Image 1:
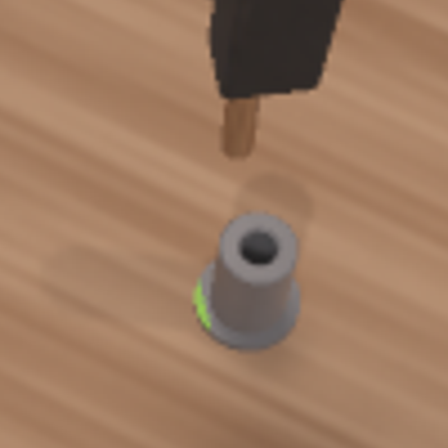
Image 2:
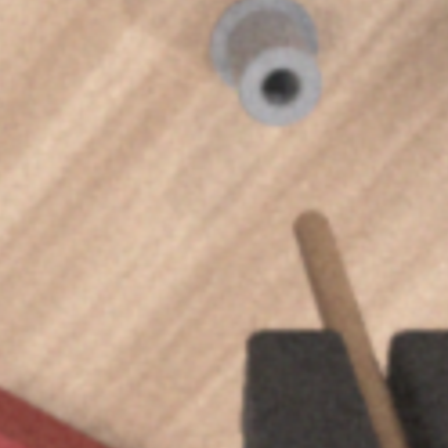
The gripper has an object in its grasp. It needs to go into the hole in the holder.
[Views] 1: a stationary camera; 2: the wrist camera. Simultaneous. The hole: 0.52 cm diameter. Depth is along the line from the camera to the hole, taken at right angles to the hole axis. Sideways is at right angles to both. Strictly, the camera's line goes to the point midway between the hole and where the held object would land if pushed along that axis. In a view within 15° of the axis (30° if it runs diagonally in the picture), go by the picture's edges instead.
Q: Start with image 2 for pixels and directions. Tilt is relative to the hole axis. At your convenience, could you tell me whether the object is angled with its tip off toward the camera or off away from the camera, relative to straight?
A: Toward
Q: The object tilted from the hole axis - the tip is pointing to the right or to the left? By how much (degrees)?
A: 0.7 degrees right
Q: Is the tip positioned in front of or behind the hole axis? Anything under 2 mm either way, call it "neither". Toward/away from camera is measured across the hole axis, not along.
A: behind
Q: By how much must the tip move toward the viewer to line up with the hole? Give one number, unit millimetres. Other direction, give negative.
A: 5
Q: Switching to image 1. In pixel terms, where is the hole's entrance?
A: x=259, y=246
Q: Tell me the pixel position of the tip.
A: x=237, y=145
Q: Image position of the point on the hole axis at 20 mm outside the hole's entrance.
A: x=273, y=178
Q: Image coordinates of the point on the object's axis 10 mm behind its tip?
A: x=242, y=106
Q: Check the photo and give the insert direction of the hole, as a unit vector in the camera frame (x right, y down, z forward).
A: [-0.05, 0.39, 0.92]
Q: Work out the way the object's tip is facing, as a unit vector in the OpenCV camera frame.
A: [-0.02, 0.38, 0.92]
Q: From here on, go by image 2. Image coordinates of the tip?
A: x=311, y=226
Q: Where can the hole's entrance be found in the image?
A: x=280, y=88
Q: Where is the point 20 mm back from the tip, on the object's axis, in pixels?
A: x=339, y=313
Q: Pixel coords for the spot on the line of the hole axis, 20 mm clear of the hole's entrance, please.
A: x=303, y=147
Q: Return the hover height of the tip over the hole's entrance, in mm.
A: 30
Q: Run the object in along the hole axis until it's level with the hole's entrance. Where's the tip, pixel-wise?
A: x=276, y=129
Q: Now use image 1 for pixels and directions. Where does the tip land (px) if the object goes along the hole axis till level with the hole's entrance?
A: x=218, y=250
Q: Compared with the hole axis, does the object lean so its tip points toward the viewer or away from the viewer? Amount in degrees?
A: 0.5 degrees away
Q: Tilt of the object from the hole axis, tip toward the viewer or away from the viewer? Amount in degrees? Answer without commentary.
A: 0.5 degrees away
